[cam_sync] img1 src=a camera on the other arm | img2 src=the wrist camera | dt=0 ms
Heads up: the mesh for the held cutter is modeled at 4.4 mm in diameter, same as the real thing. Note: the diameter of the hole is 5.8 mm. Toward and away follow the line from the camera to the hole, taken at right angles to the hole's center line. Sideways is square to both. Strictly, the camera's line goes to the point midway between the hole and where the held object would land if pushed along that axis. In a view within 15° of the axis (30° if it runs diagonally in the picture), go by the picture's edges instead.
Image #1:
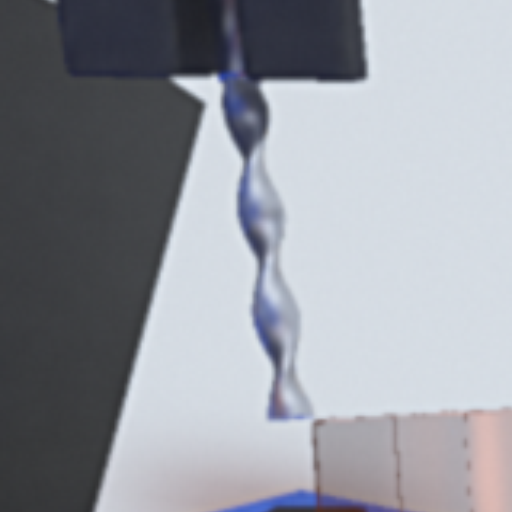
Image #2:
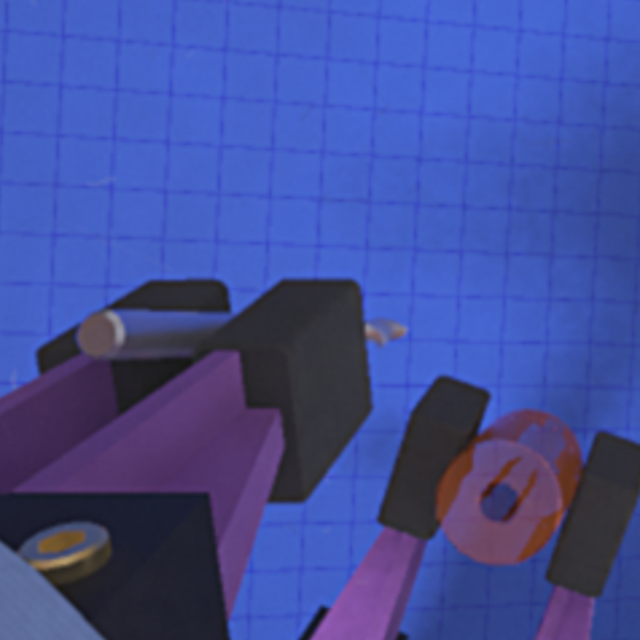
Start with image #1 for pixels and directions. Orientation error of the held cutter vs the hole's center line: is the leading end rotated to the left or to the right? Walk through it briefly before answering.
Leading end at (291, 418)
30 mm back along its center line: (250, 137)
If it were straight, that would be at (271, 127)
The difference has a component of 23.8 px to the left
At about 11.13 px/mm, that's 23.8 / 11.13 = 2.1 mm
Its rear end leans asin(2.1 / 30) = 4° that way, so its leading end points to the right
Answer: right

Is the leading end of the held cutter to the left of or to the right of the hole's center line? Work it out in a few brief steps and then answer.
Leading end at (291, 418), hole at (429, 413)
Gap along the axis ≈ 0.3 mm
Pushed straight in, it lands at (291, 421)
Its miss has a component of 136.9 px to the left
Scale that way ≈ 11.67 px/mm
Offset = 136.9 / 11.67 = 11.7 mm
Answer: left

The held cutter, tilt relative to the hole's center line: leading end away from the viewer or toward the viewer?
toward

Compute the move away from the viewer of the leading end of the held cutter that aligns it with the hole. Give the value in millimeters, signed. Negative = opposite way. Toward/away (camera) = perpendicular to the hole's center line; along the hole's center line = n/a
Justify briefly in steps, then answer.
Image #1: leading end at (291, 418), hole at (429, 413)
Image #2: leading end at (392, 333), hole at (498, 503)
Let g be the gap along the axis, d the offset away from image #1's camera, and s the offset to the right in image #1
s ≈ -11.7 mm
In image #1 it looks 0.2 mm out along the axis: 1.0 g = 0.2
In image #2 it looks -27.4 mm across the axis (right is positive): -0.71 d + 0.71 s = -27.4
Solving: g = 0.2 mm, d = 26.9 mm
Answer: -26.9
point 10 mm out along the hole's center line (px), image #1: (421, 300)
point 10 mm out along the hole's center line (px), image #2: (482, 524)
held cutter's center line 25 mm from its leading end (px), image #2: (312, 333)
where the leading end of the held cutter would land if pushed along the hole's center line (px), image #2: (393, 333)

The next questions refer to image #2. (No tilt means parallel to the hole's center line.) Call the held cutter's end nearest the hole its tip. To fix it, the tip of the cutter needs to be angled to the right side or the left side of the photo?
It needs to be angled to the left side.

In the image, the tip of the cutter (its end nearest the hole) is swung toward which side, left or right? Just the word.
right
